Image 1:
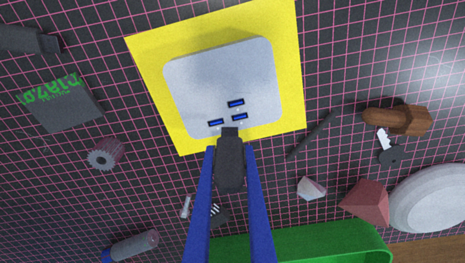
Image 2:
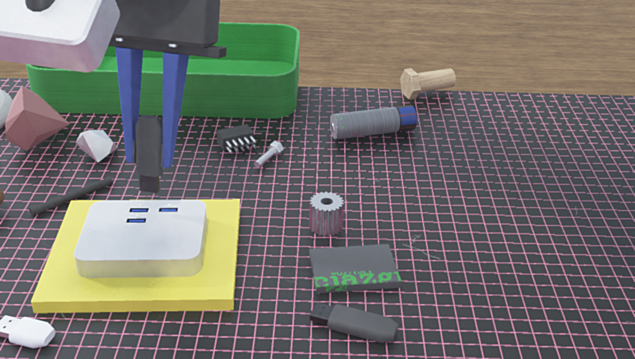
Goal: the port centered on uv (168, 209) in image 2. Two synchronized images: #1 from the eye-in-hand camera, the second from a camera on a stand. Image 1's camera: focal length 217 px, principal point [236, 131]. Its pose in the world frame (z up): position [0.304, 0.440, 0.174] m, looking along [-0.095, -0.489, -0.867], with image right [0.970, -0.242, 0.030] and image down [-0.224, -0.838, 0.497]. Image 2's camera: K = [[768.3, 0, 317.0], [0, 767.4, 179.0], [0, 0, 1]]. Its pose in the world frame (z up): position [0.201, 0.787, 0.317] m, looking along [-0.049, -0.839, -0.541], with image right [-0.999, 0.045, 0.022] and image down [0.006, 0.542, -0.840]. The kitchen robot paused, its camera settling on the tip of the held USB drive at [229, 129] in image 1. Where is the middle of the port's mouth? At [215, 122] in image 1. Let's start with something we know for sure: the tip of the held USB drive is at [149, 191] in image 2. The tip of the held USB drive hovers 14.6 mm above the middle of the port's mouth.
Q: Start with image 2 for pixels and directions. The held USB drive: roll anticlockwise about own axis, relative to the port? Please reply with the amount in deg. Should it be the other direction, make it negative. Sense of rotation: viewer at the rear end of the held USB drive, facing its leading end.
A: -15
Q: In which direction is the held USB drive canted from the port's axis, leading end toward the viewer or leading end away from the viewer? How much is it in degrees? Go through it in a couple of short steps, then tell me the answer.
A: If it were straight, the held USB drive would be seen about 57° from end-on
It's seen about 68° from end-on
Its rear end leans 68 - 57 = 11° away from the viewer, so its leading end points toward the viewer
Answer: Toward, 11°
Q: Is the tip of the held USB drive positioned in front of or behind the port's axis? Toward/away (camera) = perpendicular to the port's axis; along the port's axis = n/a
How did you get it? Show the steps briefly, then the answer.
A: Image 2: leading end at [149, 191], port at [168, 209]
Image 1: leading end at [229, 129], port at [215, 122]
Let g be the gap along the axis, d the offset away from image 2's camera, and s the offset to the right in image 2
s ≈ -10.8 mm
In image 2 it looks 13.4 mm out along the axis: 0.82 g + 0.57 d + 0.01 s = 13.4
In image 1 it looks 10.5 mm across the axis (right is positive): 0.54 d - 0.84 s = 10.5
Solving: g = 14.6 mm, d = 2.6 mm
Answer: Behind
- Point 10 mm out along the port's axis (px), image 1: [215, 128]
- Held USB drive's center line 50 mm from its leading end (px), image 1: [229, 189]
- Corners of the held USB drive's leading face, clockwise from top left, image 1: [221, 126], [238, 126], [238, 131], [221, 131]
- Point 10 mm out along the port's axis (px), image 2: [167, 197]
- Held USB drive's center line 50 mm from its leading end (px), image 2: [149, 117]
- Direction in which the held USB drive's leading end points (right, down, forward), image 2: [-0.08, 0.93, 0.35]
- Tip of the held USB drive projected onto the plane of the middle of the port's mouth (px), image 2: [151, 209]
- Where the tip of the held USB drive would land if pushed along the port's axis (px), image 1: [229, 119]
